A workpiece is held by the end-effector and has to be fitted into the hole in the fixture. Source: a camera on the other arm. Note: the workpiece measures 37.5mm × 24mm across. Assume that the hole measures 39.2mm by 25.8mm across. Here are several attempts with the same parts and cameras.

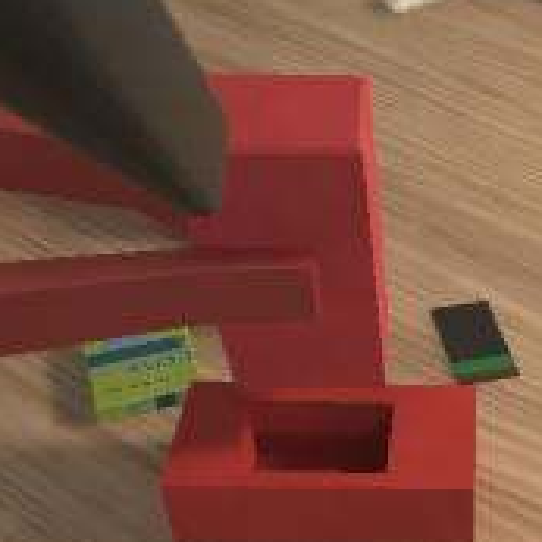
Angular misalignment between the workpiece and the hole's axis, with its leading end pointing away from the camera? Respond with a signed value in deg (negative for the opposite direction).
11
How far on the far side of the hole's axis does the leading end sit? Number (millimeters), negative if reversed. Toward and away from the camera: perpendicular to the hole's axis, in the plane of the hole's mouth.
12.6
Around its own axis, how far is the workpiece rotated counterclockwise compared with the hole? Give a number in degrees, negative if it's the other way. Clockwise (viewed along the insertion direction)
2
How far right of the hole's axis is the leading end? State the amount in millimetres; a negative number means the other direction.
2.5
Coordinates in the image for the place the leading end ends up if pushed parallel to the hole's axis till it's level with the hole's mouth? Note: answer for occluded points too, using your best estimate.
[320, 401]

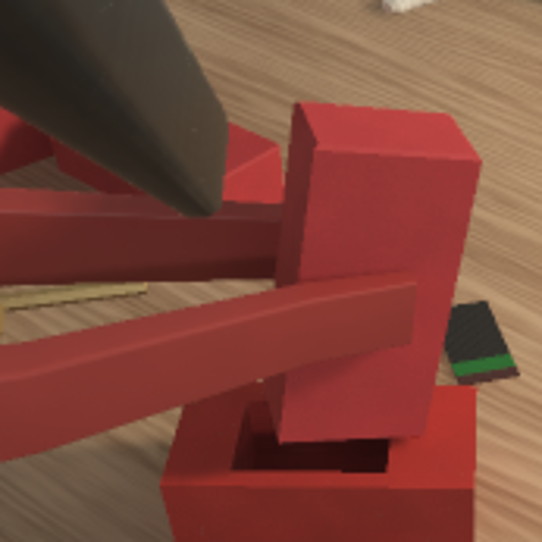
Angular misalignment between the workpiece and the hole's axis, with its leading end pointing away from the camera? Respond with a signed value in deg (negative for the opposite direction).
-6
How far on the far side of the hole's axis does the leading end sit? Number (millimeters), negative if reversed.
2.3
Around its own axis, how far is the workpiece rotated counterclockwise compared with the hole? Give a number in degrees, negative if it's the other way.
18
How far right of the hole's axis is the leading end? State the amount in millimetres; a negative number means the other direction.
7.7
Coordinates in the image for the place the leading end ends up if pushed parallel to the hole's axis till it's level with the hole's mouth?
[344, 425]

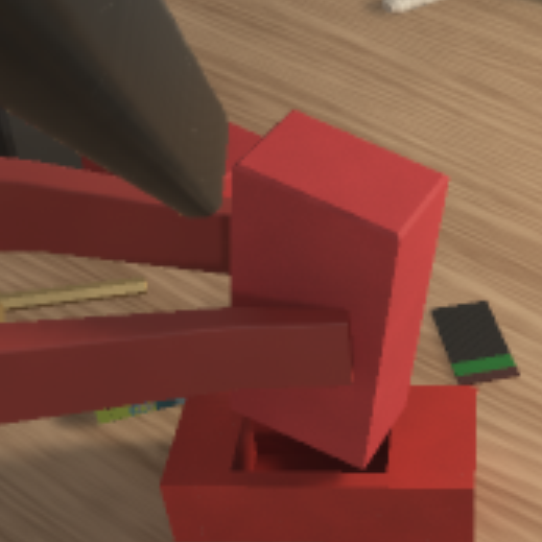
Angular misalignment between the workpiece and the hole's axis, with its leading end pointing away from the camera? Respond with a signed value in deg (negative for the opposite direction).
9
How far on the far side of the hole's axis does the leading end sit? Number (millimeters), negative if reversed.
2.4
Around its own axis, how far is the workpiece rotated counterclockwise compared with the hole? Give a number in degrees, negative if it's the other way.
-22
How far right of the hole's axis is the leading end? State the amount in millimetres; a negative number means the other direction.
2.0
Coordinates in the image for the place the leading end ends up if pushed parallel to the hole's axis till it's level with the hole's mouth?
[322, 428]

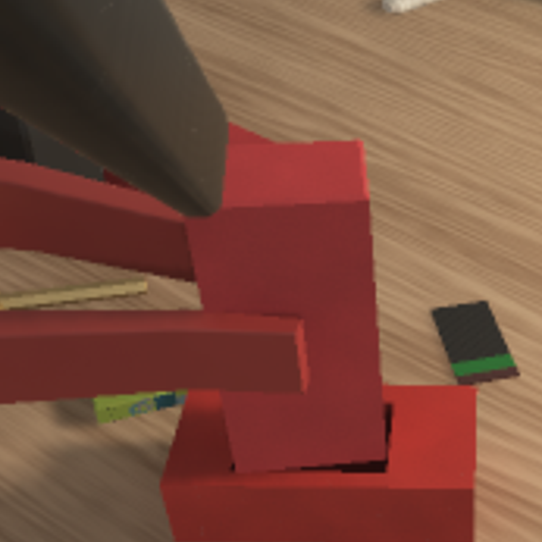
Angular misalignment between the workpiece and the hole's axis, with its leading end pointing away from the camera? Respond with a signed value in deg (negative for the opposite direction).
0
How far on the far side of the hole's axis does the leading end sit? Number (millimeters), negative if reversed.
-0.2
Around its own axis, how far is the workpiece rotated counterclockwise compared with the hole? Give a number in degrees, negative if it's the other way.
8
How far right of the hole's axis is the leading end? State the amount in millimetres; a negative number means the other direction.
-0.8
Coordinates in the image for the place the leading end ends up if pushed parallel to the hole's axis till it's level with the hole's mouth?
[312, 436]
